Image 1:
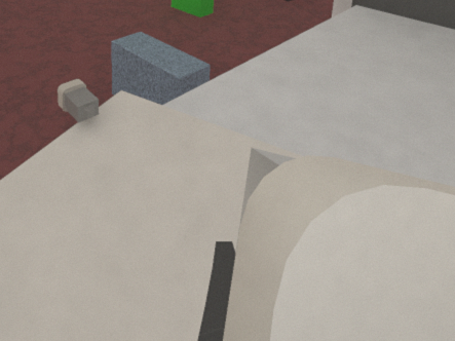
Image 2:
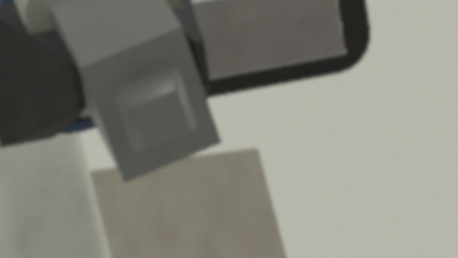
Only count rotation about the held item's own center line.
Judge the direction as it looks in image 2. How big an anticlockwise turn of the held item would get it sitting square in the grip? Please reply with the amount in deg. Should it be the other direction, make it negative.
-14
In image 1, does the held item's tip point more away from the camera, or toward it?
away
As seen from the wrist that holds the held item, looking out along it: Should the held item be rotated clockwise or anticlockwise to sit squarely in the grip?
anticlockwise
